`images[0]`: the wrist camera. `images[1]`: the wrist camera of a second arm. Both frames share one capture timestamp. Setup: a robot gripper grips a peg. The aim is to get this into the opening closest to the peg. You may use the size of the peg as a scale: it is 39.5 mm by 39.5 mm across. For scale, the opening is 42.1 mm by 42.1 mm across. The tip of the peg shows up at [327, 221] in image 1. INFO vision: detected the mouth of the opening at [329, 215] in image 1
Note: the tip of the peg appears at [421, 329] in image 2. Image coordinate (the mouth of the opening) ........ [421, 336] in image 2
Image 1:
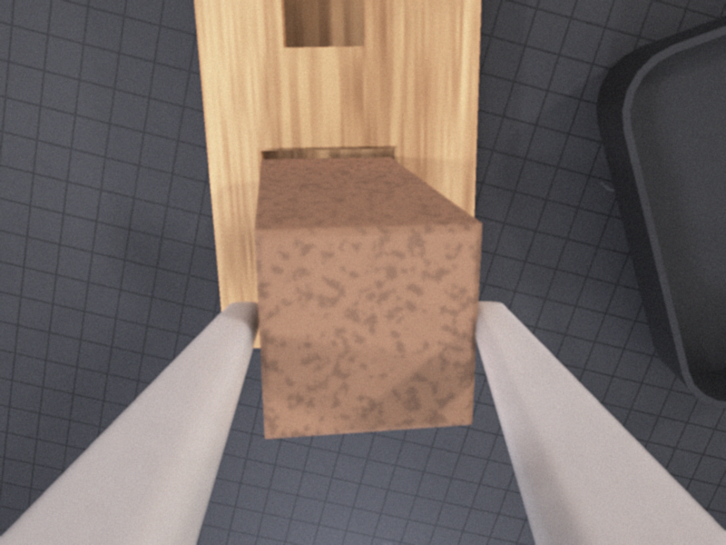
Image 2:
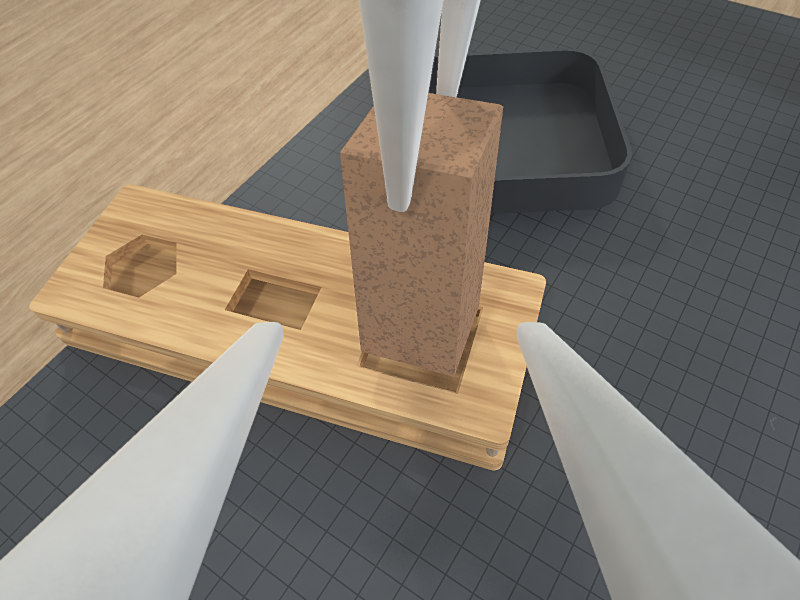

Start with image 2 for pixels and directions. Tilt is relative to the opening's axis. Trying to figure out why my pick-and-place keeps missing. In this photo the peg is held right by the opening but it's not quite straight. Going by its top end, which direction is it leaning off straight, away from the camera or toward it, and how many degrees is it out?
Away from the camera, 8°
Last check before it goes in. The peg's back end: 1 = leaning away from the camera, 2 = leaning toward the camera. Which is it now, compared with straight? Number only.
1
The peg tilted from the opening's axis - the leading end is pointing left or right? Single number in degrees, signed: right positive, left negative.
-2
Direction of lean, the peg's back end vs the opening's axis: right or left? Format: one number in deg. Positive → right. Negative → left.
2
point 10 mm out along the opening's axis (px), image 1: [327, 223]
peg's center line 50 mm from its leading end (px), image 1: [344, 264]
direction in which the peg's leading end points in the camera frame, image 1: [-0.13, -0.29, 0.95]
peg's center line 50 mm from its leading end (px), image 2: [423, 241]
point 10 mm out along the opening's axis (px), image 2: [421, 323]
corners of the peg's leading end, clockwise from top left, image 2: [395, 289], [475, 308], [452, 375], [364, 351]
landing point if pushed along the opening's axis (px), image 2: [422, 336]
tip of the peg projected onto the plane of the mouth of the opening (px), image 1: [328, 217]
